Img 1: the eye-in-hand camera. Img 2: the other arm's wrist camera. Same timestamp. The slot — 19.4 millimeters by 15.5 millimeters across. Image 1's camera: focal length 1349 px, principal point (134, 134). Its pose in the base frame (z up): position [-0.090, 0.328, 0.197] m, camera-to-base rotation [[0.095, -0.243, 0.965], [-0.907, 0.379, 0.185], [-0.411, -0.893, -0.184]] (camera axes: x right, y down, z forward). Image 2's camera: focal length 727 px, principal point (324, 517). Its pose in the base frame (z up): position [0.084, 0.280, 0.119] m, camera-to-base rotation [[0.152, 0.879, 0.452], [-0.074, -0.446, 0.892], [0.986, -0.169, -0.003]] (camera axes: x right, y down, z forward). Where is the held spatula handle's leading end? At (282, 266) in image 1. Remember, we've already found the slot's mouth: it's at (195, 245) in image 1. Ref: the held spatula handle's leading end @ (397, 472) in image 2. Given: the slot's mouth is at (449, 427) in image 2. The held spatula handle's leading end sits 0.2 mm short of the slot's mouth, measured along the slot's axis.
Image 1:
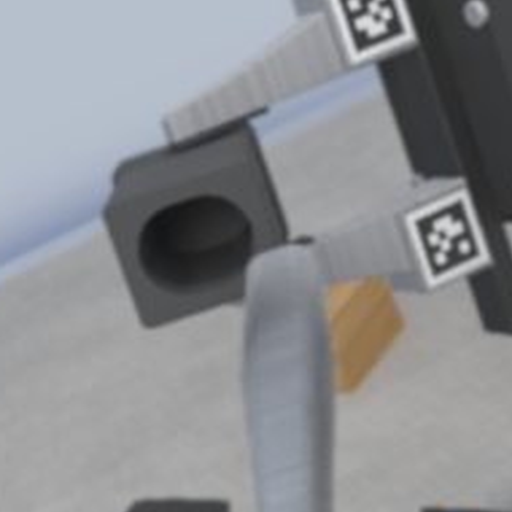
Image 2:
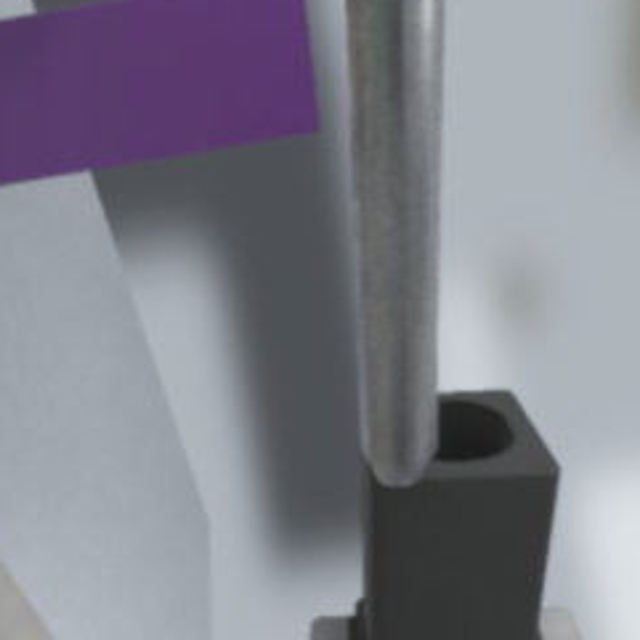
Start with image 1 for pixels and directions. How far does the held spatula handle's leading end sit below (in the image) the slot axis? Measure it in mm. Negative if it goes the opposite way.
3.3
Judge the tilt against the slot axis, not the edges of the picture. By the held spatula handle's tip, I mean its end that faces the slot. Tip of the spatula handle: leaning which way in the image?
Right
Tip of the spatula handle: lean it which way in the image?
Left
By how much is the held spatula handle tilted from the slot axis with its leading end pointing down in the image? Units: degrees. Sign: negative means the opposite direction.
-1
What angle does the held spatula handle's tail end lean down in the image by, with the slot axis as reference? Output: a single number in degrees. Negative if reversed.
1
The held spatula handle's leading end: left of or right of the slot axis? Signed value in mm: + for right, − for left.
14.0
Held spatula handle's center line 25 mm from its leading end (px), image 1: (284, 308)
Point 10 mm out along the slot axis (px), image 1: (194, 258)
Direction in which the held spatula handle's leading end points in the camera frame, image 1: [0.09, -0.14, 0.99]
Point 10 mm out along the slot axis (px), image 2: (453, 352)
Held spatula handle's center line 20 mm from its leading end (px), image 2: (396, 293)
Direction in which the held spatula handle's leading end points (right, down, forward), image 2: [0.06, 0.87, 0.49]
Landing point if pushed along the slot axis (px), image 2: (397, 474)
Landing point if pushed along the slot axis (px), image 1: (282, 266)
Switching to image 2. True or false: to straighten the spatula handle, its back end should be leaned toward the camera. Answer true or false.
true
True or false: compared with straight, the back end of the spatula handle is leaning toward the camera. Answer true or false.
false
